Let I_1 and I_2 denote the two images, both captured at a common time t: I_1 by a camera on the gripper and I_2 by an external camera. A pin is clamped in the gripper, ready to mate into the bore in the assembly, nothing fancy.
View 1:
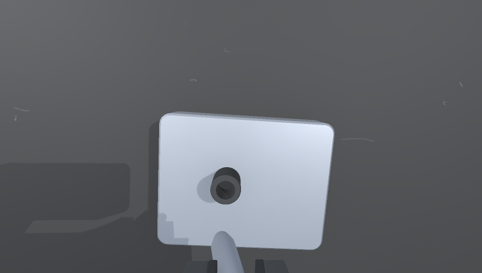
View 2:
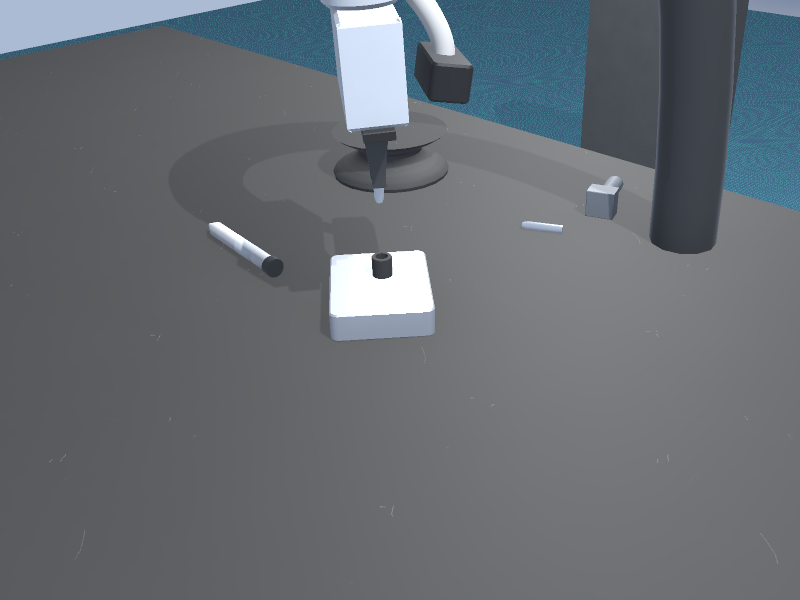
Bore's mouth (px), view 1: (225, 190)
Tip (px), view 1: (221, 238)
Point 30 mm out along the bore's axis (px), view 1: (221, 221)
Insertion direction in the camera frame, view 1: [-0.04, -0.15, 0.99]
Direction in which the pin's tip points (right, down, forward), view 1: [-0.23, -0.17, 0.96]
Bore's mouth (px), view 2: (381, 256)
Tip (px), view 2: (379, 201)
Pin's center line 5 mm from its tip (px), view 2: (379, 195)
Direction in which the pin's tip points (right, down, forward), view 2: [0.03, 0.77, 0.64]
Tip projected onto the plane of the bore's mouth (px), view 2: (382, 256)
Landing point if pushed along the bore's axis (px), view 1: (226, 189)
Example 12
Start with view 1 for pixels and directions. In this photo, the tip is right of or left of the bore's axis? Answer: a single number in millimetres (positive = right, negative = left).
+0.4
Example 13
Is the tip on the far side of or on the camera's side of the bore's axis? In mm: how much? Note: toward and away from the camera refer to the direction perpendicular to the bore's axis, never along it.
0.4 mm to the camera's side
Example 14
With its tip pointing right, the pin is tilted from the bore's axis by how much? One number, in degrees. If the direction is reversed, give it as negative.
-11
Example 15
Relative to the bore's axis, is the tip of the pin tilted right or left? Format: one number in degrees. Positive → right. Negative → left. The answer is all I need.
-11
